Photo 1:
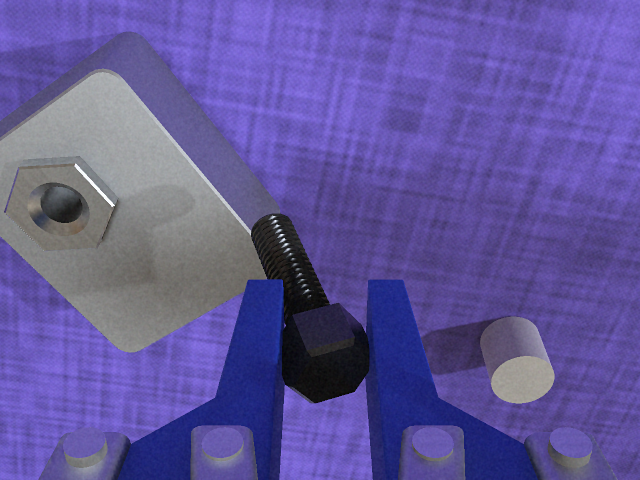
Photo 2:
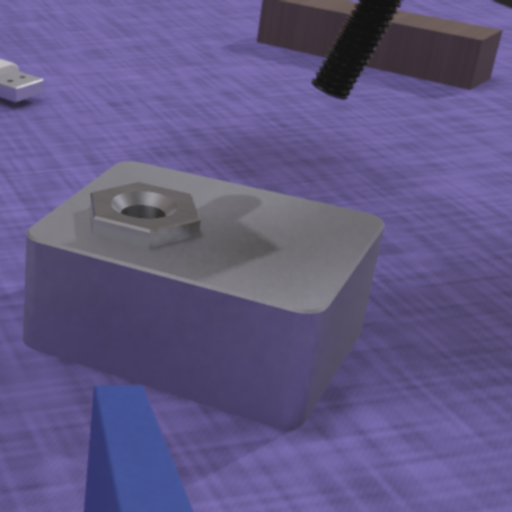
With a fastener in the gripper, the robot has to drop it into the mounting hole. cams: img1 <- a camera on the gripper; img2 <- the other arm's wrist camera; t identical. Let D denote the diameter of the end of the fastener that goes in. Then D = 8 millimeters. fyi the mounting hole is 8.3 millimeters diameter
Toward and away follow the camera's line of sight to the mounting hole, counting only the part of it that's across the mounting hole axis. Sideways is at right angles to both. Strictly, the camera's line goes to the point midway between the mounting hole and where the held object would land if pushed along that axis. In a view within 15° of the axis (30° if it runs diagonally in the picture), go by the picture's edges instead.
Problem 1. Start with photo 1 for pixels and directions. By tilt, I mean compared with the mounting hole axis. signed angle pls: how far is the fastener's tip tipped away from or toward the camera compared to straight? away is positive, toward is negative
-2°

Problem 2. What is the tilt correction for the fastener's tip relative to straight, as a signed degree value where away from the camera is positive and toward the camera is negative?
+2°

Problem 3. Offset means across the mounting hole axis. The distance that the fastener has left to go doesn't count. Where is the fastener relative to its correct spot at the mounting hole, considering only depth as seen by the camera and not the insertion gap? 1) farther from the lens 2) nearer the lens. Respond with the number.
2

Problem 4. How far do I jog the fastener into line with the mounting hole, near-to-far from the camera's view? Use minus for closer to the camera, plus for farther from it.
+20 mm

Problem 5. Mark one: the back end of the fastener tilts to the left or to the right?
right

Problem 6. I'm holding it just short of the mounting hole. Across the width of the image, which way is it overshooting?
To the right.

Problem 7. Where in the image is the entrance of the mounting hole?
(58, 209)

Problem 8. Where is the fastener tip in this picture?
(271, 229)

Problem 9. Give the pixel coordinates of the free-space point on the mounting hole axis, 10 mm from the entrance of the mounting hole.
(43, 236)

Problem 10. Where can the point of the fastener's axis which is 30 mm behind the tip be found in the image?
(324, 353)

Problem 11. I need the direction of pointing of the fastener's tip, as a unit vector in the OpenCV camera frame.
[-0.31, -0.63, 0.71]

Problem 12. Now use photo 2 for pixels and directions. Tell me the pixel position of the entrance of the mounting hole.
(144, 204)

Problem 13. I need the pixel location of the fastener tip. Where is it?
(328, 91)

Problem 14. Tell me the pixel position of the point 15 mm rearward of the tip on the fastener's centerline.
(370, 18)

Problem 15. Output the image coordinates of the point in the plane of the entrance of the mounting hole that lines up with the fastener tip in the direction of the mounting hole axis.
(316, 161)

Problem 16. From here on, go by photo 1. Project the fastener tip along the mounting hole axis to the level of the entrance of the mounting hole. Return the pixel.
(275, 191)
